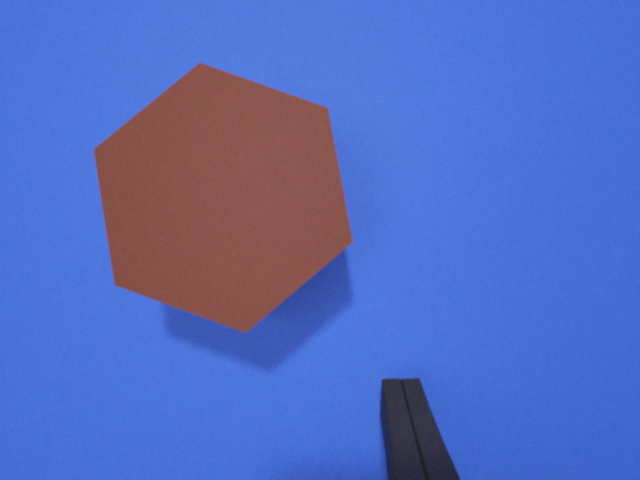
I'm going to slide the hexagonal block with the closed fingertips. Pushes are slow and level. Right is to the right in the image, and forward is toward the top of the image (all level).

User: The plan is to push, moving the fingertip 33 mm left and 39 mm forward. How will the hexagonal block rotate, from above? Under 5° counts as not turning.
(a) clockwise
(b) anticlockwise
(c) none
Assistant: c
